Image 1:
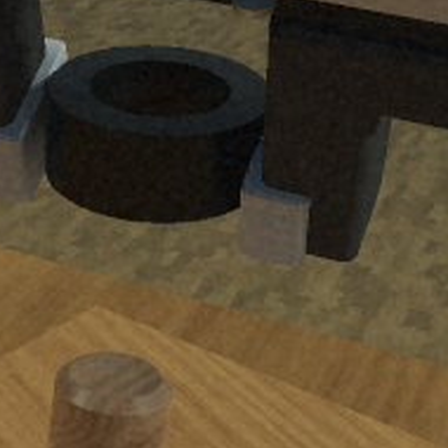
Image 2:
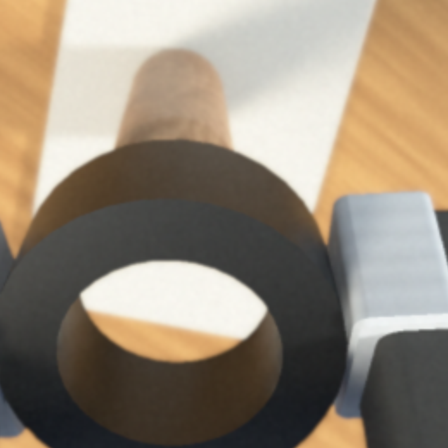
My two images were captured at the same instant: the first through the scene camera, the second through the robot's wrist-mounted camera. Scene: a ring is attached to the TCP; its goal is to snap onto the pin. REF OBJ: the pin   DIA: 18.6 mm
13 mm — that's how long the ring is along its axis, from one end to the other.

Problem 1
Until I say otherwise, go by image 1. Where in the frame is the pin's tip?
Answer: (115, 374)

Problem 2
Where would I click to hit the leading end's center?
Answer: (152, 173)

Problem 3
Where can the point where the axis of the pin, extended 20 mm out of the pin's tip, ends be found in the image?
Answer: (132, 256)

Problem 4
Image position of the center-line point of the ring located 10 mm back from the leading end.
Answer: (157, 108)

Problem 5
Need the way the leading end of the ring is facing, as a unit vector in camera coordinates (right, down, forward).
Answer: [-0.01, 0.81, 0.59]

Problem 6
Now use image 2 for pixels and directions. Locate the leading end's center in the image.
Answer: (175, 281)

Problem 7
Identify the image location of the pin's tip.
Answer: (172, 186)

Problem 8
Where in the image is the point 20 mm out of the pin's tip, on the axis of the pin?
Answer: (169, 241)

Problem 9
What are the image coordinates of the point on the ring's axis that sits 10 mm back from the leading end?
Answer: (171, 338)

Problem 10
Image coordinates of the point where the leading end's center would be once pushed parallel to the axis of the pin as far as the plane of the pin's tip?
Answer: (179, 179)

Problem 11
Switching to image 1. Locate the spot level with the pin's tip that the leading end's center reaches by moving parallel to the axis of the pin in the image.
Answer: (123, 373)

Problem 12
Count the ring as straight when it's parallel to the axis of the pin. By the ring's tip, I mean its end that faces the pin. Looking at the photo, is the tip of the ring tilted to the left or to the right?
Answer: To the right.

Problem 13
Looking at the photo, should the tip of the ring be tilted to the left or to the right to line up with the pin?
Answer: To the left.

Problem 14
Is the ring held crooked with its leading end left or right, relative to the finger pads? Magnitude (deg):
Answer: 2° right

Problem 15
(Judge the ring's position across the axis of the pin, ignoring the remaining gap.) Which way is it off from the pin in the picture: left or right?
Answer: Right

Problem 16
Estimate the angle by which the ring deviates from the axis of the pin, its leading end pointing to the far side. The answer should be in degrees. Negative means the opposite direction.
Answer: 5

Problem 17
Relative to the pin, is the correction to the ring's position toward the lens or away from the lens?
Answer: Toward the lens

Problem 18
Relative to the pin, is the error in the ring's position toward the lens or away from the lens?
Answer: Away from the lens
